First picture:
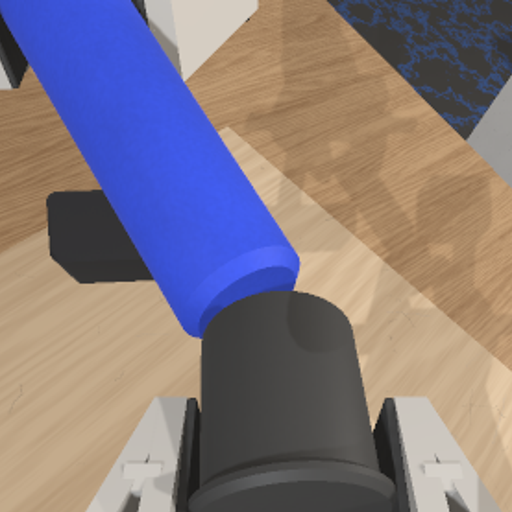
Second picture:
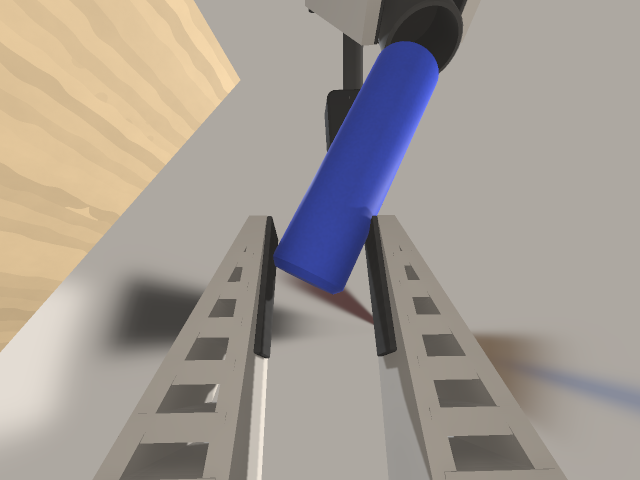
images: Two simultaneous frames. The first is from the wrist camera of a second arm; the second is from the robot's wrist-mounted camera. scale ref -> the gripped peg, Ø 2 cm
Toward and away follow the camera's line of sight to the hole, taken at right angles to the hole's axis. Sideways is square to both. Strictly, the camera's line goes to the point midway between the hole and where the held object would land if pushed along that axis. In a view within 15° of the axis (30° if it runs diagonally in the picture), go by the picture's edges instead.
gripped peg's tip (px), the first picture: (248, 306)
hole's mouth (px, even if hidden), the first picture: (277, 346)
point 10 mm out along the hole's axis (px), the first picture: (273, 298)
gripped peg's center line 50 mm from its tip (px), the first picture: (101, 68)
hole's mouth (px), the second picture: (422, 48)
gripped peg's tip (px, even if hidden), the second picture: (407, 70)
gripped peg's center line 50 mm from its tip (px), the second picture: (340, 207)
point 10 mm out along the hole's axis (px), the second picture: (429, 65)
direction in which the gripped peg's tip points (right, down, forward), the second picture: [0.43, -0.88, 0.20]
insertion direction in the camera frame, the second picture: [-0.02, -0.88, 0.48]
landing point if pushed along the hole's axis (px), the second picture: (404, 62)
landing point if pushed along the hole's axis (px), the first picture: (249, 328)

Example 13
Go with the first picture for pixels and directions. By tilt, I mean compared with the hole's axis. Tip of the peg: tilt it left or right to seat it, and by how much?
Left by 26°

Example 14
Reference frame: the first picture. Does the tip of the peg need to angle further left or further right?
Further left

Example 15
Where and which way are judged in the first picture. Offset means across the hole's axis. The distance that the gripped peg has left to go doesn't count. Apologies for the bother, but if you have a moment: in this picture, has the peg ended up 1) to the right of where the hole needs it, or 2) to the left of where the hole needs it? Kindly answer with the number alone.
2

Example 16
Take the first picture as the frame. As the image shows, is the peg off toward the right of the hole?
No

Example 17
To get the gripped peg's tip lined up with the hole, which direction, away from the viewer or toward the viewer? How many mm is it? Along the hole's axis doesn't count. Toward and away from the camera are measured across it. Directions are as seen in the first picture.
away, 4.3 mm

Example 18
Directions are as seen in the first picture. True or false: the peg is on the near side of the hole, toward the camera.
True

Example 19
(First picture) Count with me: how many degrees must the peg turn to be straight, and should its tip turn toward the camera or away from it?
17 degrees, toward the camera.
